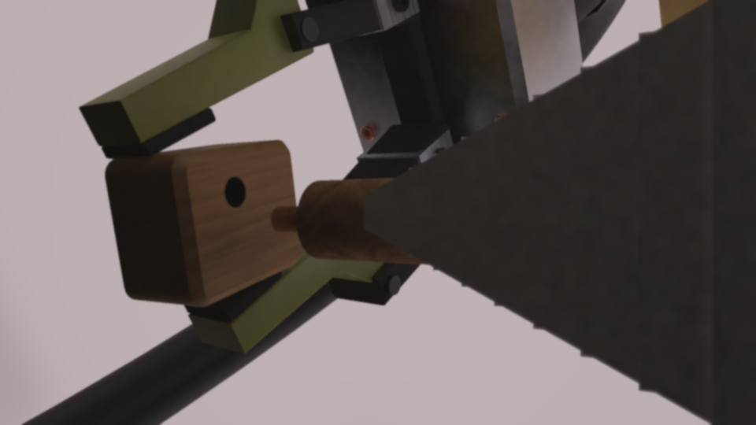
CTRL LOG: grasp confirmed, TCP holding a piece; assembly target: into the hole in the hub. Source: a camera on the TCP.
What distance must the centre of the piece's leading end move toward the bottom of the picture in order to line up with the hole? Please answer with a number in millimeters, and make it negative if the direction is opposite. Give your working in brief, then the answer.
Tip at (279, 219), hole at (235, 192)
Gap along the axis ≈ 5.3 mm
Pushed straight in, it lands at (253, 219)
Its miss has a component of 26.8 px toward the bottom of the picture
Scale that way ≈ 6.09 px/mm
Offset = 26.8 / 6.09 = 4.4 mm
Final answer: -4.4
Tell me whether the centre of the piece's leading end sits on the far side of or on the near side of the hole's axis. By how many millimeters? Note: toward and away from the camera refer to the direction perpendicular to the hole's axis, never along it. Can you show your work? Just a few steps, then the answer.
Tip at (279, 219), hole at (235, 192)
Gap along the axis ≈ 5.3 mm
Pushed straight in, it lands at (253, 219)
Its miss has a component of 17.8 px to the far side
Scale that way ≈ 4.08 px/mm
Offset = 17.8 / 4.08 = 4.4 mm
Final answer: 4.4 mm to the far side
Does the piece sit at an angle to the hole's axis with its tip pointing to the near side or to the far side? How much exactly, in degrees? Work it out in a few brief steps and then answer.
Tip at (279, 219)
10 mm back along its center line: (329, 219)
If it were straight, that would be at (331, 219)
The difference has a component of 1.6 px to the near side
At about 3.49 px/mm, that's 1.6 / 3.49 = 0.5 mm
Its tail end leans asin(0.5 / 10) = 3° that way, so its tip points to the far side
Final answer: 3 degrees to the far side
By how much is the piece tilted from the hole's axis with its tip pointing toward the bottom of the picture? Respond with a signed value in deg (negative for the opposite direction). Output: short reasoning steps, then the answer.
Tip at (279, 219)
10 mm back along its center line: (329, 219)
If it were straight, that would be at (331, 219)
The difference has a component of 0.1 px toward the bottom of the picture
At about 6.46 px/mm, that's 0.1 / 6.46 = 0.0 mm
Its tail end leans asin(0.0 / 10) = 0° that way
Final answer: 0
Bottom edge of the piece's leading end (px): (279, 232)
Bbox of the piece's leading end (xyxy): [270, 206, 287, 232]
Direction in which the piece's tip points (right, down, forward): [-0.86, 0.00, 0.51]
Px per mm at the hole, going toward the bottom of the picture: 6.2
